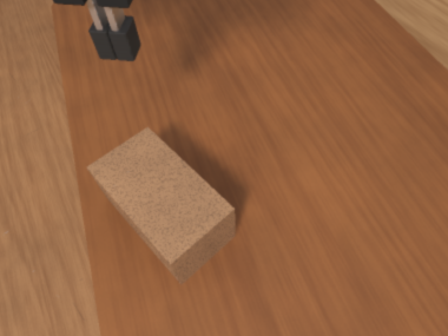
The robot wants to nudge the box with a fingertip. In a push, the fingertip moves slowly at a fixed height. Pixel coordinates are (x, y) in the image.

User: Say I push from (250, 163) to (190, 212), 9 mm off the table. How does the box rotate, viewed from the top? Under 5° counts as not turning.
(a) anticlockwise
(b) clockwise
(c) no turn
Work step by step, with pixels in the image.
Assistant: In the image, it goes mostly left.
The center of mass is at (164, 203). Projected to the push's height, it's at (166, 210).
The push's line passes below the center of mass.
Pushing left, below the center of mass, turns it clockwise.
Answer: b
